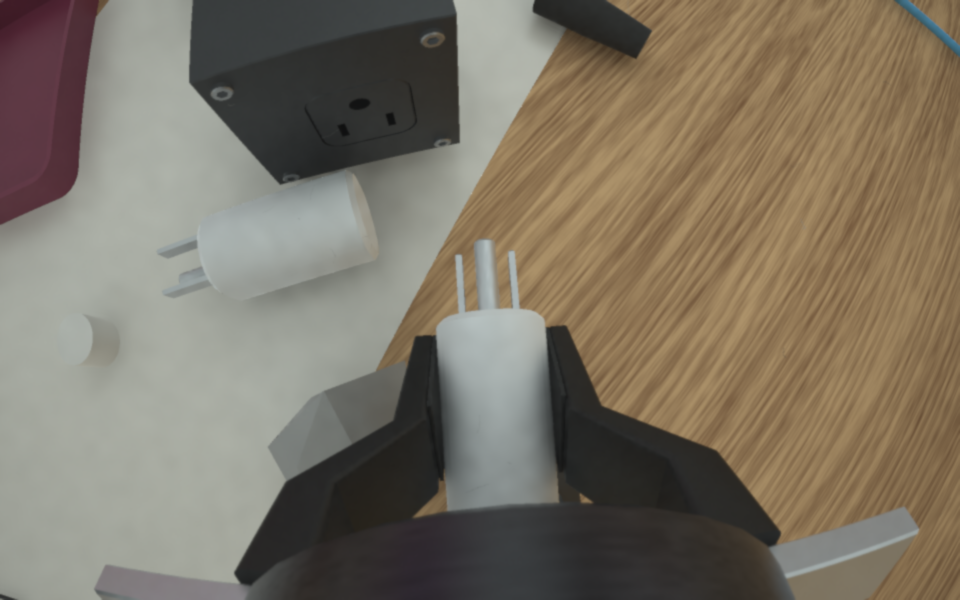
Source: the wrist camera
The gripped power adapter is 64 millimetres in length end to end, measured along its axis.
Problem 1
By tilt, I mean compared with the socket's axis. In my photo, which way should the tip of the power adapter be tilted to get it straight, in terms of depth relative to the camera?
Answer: Toward the camera

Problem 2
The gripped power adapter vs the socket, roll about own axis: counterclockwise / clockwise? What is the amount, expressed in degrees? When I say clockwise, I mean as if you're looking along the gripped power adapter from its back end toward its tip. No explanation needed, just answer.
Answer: counterclockwise, 2°

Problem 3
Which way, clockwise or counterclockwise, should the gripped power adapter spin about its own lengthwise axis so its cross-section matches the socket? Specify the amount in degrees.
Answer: clockwise, 2°

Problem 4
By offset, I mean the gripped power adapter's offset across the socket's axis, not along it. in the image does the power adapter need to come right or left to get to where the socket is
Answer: left

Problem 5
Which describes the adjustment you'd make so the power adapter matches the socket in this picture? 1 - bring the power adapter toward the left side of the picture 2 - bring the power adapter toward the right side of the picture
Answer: 1

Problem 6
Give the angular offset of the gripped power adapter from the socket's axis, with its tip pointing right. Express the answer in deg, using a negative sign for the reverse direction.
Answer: 9

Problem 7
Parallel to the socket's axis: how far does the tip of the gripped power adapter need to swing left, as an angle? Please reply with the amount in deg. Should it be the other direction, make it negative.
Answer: 9

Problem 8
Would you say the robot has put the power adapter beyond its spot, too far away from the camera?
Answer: Yes

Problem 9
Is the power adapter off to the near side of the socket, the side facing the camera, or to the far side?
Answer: far

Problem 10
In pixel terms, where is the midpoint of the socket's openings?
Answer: (363, 115)

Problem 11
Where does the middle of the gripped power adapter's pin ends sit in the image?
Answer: (484, 249)

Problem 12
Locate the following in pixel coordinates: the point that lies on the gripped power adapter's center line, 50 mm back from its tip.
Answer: (500, 465)

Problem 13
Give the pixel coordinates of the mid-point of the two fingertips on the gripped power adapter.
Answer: (493, 369)

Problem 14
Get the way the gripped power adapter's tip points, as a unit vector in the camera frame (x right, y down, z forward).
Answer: [-0.07, -0.97, 0.21]

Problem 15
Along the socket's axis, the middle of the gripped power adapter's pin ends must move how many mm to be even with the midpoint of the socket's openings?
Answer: 40.0 mm

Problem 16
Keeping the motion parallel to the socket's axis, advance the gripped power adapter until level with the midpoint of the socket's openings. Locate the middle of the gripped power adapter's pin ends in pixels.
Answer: (450, 103)

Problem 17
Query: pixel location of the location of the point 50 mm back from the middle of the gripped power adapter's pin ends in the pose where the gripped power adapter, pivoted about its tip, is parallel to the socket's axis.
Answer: (532, 458)
